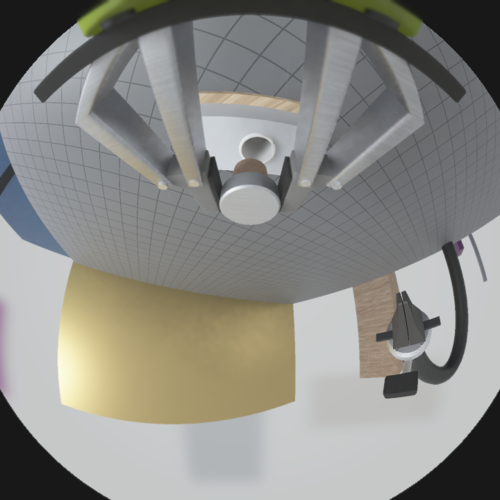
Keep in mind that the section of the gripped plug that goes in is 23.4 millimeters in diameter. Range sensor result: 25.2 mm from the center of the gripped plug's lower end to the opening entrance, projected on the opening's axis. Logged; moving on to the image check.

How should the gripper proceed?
Shift the gripped plug 0.5 cm right and 0.1 cm toward the camera. Then slide it straight in.
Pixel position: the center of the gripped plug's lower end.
(250, 171)
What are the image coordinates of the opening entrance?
(257, 150)
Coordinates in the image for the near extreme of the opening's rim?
(257, 136)
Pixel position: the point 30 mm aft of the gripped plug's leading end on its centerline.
(249, 205)
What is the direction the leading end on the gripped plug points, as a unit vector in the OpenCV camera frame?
[0.01, -0.89, 0.45]
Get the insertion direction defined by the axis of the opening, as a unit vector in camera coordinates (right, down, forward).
[0.00, -0.89, 0.45]
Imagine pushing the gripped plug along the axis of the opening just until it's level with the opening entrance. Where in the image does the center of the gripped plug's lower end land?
(250, 151)
